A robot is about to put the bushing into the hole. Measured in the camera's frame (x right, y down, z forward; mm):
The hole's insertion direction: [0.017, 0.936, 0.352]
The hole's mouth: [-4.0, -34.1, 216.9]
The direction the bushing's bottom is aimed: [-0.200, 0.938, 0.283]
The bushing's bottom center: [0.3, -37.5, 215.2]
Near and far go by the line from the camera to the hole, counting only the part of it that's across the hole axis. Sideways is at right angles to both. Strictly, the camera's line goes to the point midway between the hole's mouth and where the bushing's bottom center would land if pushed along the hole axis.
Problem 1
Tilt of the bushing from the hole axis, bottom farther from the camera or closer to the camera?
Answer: Closer

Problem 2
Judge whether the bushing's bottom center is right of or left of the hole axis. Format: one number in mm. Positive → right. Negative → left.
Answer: 4

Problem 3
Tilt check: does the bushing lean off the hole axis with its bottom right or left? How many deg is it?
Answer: 13° left
